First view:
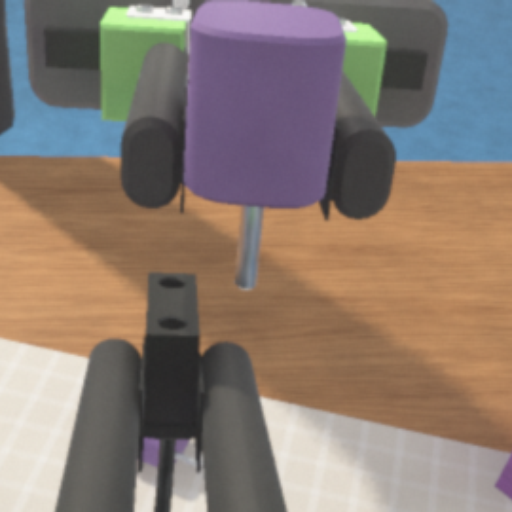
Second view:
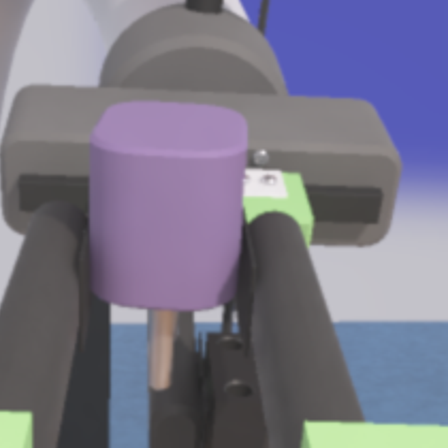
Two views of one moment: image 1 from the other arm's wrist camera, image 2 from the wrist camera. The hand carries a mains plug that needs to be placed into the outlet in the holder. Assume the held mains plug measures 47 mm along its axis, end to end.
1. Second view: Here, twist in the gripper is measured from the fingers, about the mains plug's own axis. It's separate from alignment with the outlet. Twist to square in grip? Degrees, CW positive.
-4°
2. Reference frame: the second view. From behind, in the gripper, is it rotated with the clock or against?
with
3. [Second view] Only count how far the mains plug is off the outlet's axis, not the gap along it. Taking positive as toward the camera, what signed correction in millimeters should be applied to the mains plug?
-9.2 mm
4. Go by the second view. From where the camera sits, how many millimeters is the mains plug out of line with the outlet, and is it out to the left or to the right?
14.5 mm, to the left
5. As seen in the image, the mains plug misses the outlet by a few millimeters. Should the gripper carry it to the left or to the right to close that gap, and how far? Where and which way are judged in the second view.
To the right, 14.5 mm
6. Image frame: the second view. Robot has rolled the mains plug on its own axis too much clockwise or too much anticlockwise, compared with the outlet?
clockwise
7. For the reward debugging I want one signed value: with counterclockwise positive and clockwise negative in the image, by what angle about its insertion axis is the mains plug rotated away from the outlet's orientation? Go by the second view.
-6°
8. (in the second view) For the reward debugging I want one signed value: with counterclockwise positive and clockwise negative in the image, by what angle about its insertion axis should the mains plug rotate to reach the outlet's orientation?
6°
